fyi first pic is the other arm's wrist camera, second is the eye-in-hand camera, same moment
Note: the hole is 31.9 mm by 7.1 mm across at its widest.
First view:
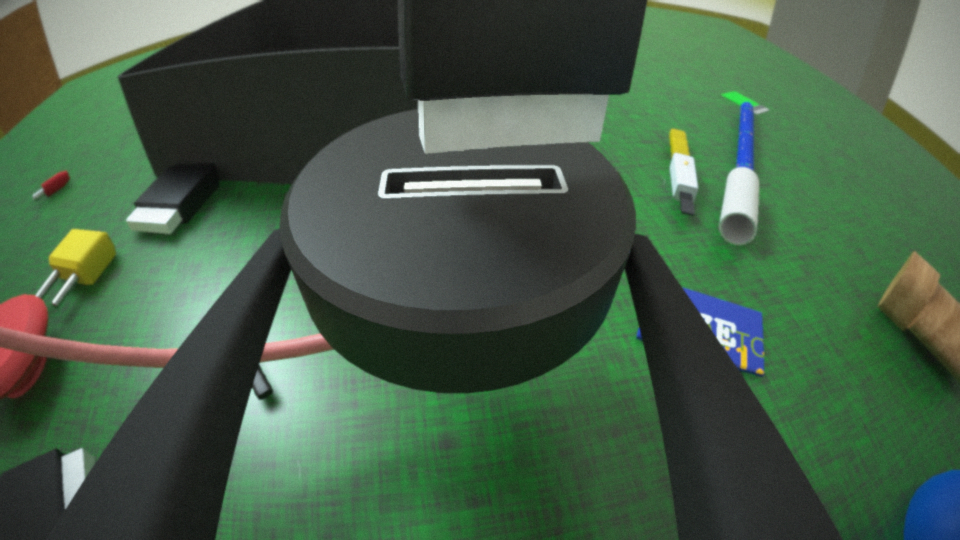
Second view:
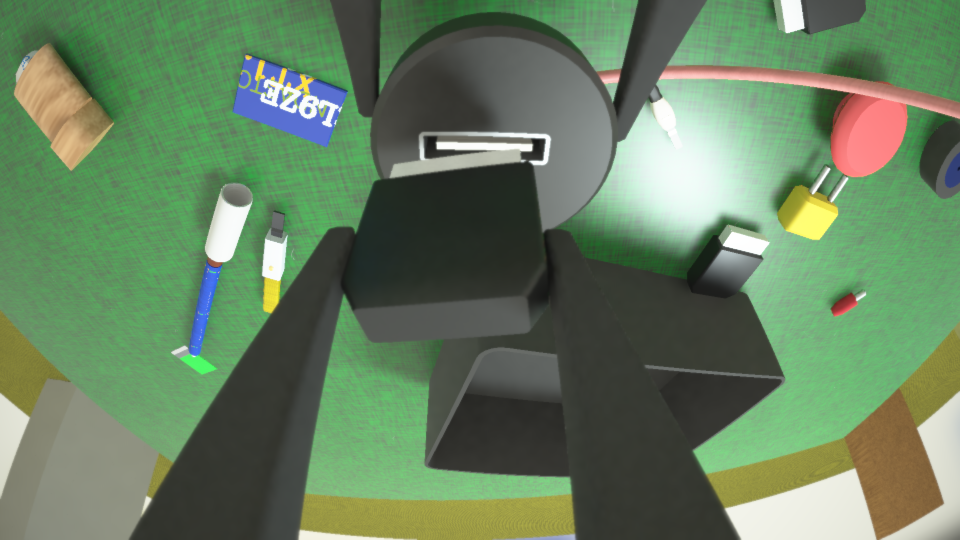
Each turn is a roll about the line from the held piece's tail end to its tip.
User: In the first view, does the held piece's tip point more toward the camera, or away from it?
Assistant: Away
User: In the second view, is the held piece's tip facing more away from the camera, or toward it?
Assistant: Away
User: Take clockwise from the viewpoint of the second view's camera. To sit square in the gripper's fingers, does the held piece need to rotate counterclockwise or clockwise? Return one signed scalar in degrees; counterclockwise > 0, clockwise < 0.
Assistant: -10
